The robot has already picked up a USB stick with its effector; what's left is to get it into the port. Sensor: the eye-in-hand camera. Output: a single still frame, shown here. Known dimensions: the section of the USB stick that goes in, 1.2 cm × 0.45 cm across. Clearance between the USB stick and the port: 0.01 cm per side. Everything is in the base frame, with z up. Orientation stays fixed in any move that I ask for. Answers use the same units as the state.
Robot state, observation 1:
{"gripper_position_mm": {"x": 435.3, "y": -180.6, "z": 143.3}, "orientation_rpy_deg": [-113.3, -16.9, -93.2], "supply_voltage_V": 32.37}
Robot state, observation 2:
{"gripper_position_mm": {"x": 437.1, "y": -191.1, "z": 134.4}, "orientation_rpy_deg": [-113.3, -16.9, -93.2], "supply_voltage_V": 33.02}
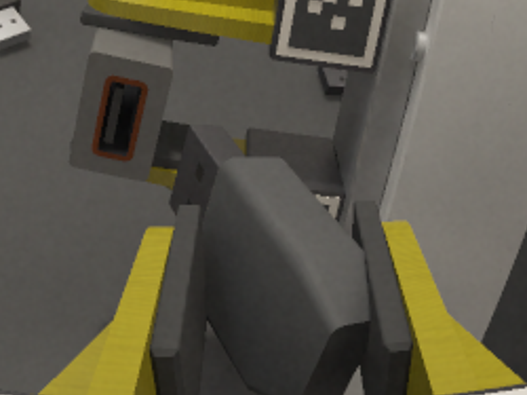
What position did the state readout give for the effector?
{"x": 437.1, "y": -191.1, "z": 134.4}
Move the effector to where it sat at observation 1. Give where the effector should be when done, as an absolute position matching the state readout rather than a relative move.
{"x": 435.3, "y": -180.6, "z": 143.3}
